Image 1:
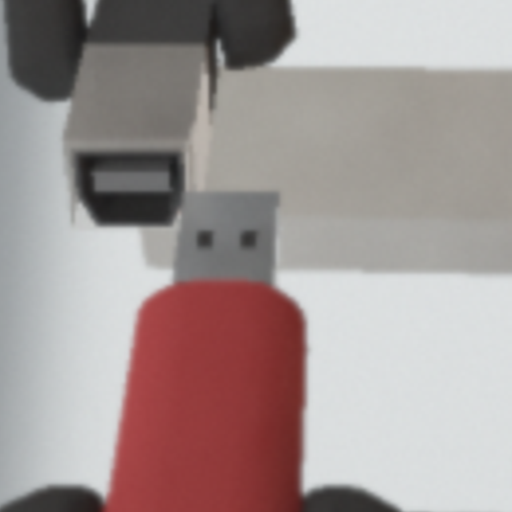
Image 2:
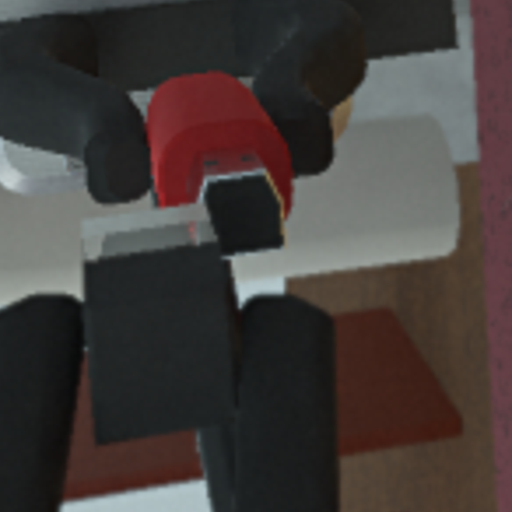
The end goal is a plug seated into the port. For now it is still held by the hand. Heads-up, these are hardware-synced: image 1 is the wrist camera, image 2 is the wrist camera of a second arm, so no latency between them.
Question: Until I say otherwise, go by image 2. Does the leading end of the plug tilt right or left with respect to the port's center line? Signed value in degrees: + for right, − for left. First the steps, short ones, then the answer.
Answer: Leading end at (239, 215)
30 mm back along its center line: (210, 147)
If it were straight, that would be at (210, 147)
The difference has a component of 0.0 px right
At about 9.06 px/mm, that's 0.0 / 9.06 = 0.0 mm
Its back end leans asin(0.0 / 30) = 0° that way
=> 0

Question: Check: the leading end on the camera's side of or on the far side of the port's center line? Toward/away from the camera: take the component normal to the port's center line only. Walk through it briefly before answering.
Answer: Image 2: leading end at (239, 215), port at (149, 268)
Image 1: leading end at (233, 222), port at (130, 188)
Let g be the gap along the axis, d the offset away from image 2's camera, and s the offset to the right in image 2
s ≈ 9.0 mm
In image 2 it looks 2.8 mm out along the axis: 0.27 g - 0.95 d + 0.12 s = 2.8
In image 1 it looks 1.5 mm out along the axis: 0.69 g - 0.72 d - 0.01 s = 1.5
Solving: g = 0.6 mm, d = -1.6 mm
=> camera's side

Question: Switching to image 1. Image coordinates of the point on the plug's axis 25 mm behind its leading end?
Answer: (208, 474)

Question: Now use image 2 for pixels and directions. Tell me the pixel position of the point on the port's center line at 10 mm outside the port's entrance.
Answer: (144, 238)

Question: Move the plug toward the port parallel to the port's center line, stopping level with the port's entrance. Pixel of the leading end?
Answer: (240, 216)

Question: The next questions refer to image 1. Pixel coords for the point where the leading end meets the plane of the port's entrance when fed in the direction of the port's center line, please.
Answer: (233, 217)

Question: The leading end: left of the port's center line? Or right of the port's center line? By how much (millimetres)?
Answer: right, 9.0 mm

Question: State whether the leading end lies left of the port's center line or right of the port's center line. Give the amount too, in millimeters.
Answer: right, 9.0 mm
